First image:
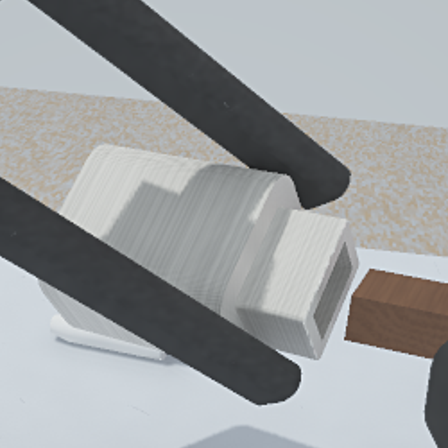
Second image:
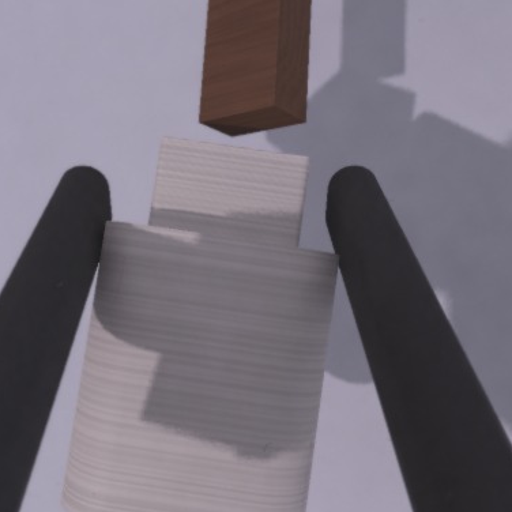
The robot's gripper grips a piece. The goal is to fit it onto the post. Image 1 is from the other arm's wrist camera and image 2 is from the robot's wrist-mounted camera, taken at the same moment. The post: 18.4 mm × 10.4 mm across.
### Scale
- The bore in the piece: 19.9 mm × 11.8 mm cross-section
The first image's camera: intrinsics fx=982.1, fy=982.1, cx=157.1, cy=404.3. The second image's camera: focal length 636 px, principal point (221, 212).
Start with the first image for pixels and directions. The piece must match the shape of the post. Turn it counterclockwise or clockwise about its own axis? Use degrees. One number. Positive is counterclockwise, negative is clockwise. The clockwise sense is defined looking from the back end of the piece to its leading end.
40
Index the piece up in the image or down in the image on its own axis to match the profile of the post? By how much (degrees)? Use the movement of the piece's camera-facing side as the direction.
40° up
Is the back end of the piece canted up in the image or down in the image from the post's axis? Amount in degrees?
1° up
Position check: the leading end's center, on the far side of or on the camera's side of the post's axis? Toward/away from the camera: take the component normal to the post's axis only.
far side
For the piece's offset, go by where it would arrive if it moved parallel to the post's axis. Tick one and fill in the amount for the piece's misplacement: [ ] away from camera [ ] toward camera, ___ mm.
Away from camera, 2.8 mm
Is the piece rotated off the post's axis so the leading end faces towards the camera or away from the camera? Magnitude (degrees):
8° towards
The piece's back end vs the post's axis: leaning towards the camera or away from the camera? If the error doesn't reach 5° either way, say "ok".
away
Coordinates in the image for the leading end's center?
(333, 291)
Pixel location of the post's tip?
(357, 303)
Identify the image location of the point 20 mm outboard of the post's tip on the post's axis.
(270, 285)
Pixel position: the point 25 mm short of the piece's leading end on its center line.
(234, 269)
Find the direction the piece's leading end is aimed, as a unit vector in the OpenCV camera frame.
[0.86, 0.26, -0.44]
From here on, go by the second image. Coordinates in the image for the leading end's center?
(235, 155)
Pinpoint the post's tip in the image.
(251, 122)
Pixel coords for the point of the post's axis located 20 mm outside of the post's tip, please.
(244, 223)
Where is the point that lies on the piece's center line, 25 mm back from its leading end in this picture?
(216, 282)
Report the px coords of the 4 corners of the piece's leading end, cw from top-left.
(160, 135), (311, 156), (299, 172), (170, 153)
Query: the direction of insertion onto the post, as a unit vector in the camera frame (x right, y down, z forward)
[0.07, -0.98, 0.19]
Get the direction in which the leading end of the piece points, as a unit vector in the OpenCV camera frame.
[0.15, -0.99, 0.08]
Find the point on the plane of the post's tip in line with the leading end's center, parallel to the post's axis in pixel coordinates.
(237, 124)
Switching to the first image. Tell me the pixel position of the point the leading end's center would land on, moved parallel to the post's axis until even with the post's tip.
(360, 297)
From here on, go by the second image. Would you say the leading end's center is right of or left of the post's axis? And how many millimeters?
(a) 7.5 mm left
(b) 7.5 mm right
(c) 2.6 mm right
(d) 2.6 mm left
d
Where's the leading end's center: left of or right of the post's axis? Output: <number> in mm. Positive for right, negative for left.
-2.6
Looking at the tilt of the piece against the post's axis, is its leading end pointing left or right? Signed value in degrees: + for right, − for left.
5
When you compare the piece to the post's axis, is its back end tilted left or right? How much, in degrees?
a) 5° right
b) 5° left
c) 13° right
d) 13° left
b
